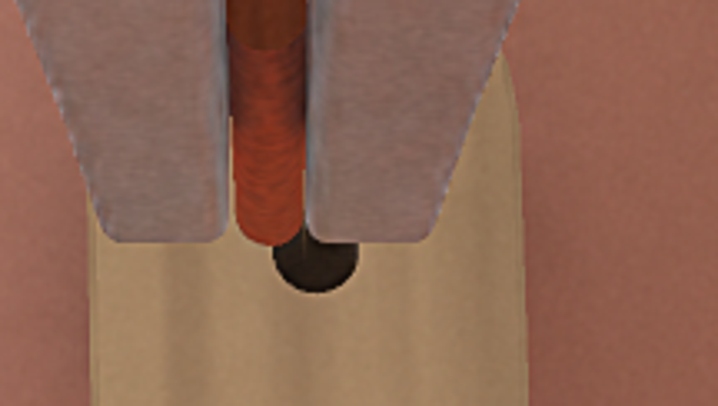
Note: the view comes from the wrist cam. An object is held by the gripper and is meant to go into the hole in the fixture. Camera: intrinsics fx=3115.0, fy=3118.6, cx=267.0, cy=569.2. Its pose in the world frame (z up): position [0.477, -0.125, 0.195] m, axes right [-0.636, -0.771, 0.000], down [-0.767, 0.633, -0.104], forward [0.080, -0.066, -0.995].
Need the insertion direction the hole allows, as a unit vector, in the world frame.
[0.00, 0.00, -1.00]
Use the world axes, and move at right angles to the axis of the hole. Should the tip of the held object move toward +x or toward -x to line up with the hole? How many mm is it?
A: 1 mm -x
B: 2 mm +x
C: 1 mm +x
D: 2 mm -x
D
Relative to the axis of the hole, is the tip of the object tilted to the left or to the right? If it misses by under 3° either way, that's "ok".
ok
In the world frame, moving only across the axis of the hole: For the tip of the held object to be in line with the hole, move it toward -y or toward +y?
-y
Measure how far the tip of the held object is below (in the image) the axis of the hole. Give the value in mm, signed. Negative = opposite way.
-1
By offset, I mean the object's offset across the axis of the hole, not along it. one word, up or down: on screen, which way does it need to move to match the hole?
down
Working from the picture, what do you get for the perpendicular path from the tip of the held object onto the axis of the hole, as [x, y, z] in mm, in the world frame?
[-2.4, -1.8, 0.0]
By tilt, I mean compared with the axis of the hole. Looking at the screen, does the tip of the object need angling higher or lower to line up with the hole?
Higher
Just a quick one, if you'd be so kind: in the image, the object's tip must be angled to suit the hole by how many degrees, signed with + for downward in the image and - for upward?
-6°
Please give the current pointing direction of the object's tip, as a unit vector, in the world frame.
[-0.08, 0.06, -1.00]
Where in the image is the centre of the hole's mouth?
(316, 250)
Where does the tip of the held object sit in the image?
(269, 212)
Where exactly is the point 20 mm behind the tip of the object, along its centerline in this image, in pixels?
(267, 96)
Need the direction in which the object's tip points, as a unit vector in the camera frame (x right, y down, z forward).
[0.01, 0.20, 0.98]
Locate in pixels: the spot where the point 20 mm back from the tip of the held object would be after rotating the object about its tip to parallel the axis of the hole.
(269, 131)
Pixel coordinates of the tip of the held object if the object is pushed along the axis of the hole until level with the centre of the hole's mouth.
(269, 239)
